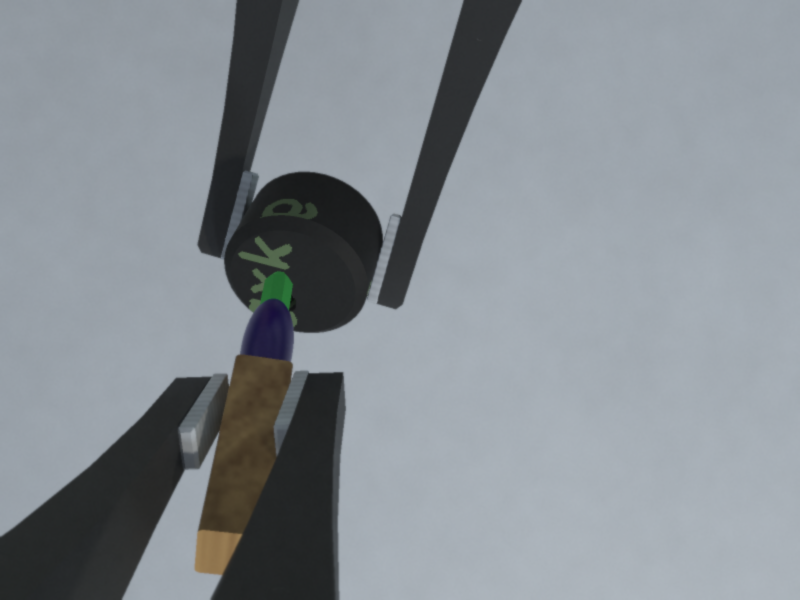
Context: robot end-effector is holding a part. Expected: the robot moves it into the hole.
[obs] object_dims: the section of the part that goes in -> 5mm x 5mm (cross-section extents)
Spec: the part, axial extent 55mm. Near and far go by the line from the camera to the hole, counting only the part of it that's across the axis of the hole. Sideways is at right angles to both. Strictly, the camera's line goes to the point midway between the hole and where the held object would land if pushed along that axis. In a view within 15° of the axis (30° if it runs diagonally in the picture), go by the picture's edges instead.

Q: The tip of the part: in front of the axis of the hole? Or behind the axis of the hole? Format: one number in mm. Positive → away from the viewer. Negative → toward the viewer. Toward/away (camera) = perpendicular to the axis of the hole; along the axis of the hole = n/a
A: -15.5
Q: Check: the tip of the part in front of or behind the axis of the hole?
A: In front
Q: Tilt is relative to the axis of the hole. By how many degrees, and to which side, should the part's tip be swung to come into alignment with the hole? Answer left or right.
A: 10 degrees, right
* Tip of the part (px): (279, 277)
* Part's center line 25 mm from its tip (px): (261, 380)
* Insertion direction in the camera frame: [0.16, -0.62, 0.76]
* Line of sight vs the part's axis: 41 degrees
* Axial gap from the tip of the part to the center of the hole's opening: 10.6 mm
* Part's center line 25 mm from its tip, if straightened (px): (233, 374)
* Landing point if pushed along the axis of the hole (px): (295, 244)
